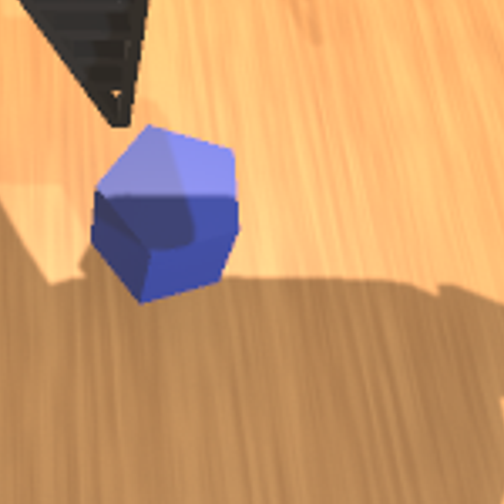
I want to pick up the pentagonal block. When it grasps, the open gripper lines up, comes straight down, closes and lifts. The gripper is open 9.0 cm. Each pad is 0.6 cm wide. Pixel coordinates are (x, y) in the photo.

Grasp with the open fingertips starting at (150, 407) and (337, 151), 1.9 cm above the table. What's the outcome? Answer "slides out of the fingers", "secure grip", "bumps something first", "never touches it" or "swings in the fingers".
never touches it
